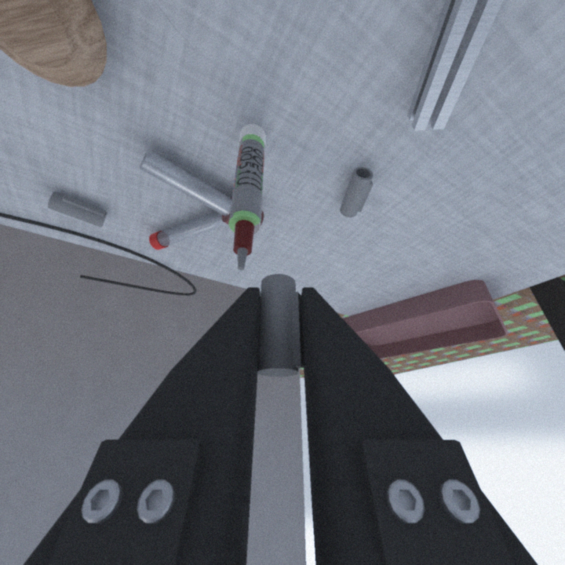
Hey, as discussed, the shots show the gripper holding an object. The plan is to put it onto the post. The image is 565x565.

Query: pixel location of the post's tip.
(240, 268)
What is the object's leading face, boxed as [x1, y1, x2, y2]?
[261, 273, 295, 290]
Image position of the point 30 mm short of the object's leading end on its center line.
(277, 362)
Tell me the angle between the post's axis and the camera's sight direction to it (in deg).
57°
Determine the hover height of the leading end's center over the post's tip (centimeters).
0.9 cm
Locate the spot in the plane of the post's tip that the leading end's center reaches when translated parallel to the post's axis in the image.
(278, 263)
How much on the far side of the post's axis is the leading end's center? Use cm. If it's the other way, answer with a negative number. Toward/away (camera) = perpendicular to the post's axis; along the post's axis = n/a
-0.5
